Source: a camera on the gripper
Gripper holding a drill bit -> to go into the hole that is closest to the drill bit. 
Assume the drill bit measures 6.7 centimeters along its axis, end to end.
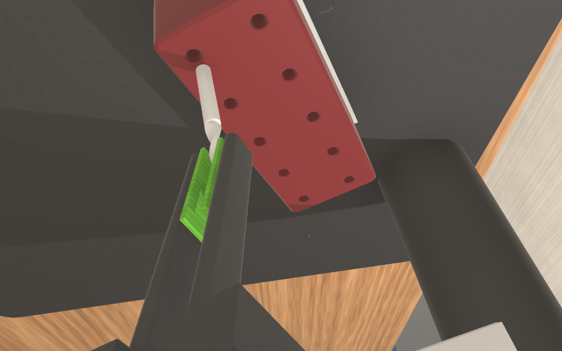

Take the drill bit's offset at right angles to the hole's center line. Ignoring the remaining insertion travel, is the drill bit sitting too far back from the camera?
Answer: Yes.

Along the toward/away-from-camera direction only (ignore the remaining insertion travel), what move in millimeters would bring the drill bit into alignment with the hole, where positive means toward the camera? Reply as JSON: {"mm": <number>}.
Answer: {"mm": 4.5}

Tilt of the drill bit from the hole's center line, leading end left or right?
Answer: Left

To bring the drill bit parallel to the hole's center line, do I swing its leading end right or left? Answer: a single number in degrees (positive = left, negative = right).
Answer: -2

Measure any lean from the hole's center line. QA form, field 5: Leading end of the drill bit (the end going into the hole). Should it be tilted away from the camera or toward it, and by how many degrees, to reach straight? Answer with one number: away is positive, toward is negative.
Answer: -2°
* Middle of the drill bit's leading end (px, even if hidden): [203, 69]
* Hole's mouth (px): [193, 56]
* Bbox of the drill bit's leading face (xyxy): [197, 64, 209, 74]
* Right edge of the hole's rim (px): [201, 56]
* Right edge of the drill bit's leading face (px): [209, 69]
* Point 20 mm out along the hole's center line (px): [197, 93]
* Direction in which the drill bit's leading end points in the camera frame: [-0.22, -0.73, 0.65]
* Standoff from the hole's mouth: 0.0017 m
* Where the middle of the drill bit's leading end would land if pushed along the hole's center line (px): [202, 67]
